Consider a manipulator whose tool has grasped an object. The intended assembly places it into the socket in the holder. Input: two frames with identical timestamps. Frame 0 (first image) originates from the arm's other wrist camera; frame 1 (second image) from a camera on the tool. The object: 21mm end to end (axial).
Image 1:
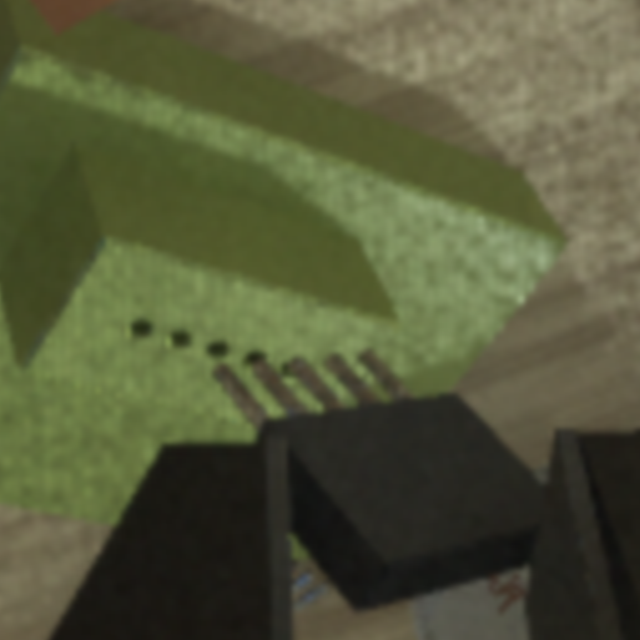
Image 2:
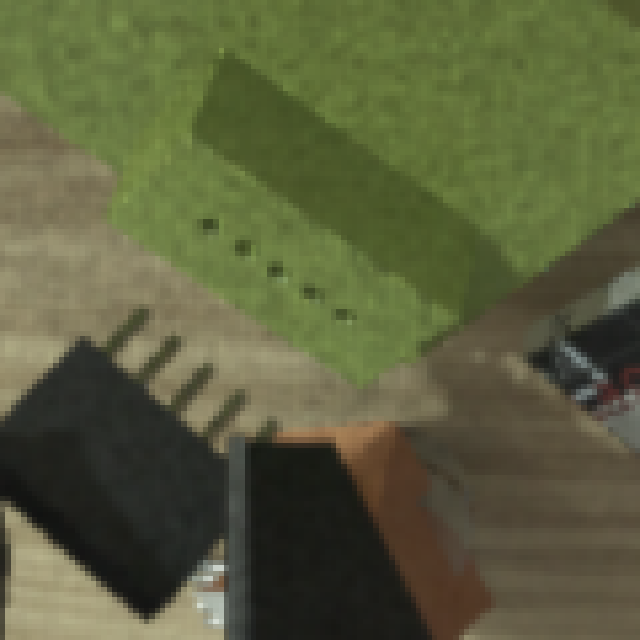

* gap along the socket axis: 7.5 mm
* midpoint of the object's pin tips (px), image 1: (295, 362)
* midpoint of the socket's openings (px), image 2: (279, 273)
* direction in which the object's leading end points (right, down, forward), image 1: [-0.52, -0.59, 0.62]
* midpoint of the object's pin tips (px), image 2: (209, 368)
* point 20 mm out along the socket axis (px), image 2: (216, 462)
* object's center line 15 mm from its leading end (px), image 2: (105, 487)
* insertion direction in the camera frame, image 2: [0.26, -0.59, 0.77]
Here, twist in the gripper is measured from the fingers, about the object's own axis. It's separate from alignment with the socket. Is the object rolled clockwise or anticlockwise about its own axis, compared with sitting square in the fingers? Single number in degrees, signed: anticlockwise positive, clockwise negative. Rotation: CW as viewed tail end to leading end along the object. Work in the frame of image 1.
-27
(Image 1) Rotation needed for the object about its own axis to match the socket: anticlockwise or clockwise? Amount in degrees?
8° clockwise
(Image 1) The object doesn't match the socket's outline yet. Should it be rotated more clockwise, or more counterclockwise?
It should be rotated more clockwise.
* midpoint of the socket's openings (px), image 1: (217, 350)
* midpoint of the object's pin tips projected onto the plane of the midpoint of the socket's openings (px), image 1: (265, 294)
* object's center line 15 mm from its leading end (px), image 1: (420, 505)
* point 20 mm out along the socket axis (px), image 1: (294, 548)
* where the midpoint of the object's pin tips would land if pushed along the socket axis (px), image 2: (232, 303)
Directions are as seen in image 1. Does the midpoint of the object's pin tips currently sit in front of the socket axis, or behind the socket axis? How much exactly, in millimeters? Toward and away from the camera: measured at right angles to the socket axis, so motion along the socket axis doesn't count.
3.7 mm in front
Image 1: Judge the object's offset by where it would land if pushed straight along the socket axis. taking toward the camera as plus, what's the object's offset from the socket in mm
+3.7 mm
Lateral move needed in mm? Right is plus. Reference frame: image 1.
-5.0 mm
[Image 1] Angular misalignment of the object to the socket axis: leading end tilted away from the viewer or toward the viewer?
toward
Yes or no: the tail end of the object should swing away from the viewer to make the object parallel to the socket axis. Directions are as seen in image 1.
no
